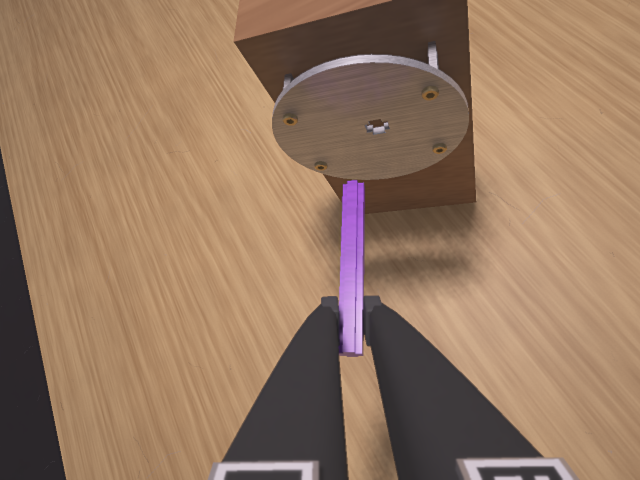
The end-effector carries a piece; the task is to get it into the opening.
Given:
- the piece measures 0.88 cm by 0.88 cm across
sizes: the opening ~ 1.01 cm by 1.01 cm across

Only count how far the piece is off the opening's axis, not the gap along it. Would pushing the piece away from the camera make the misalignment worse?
Yes
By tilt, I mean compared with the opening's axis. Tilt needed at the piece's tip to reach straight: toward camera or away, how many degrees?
Toward, 5°
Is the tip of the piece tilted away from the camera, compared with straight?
Yes
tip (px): (354, 186)
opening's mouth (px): (376, 127)
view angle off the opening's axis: 55 deg
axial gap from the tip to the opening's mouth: 26.6 mm
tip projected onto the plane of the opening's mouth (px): (354, 134)
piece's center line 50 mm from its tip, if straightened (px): (352, 299)
